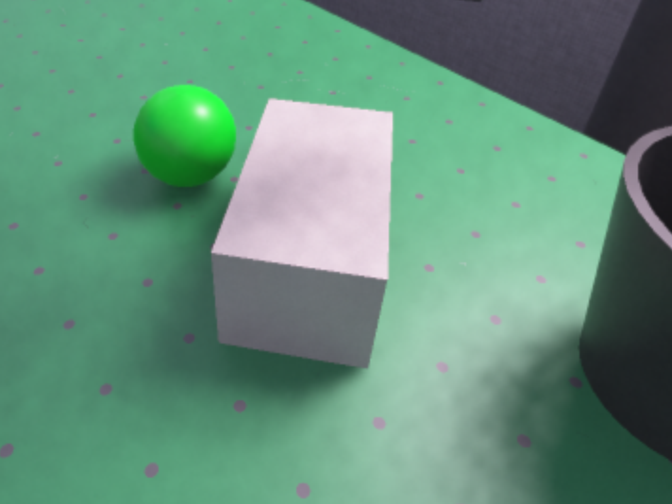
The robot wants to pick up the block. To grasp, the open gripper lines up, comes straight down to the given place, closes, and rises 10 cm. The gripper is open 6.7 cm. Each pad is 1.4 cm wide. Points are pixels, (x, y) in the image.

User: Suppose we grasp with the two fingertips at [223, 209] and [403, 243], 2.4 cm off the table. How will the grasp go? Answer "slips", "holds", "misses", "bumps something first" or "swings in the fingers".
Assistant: holds
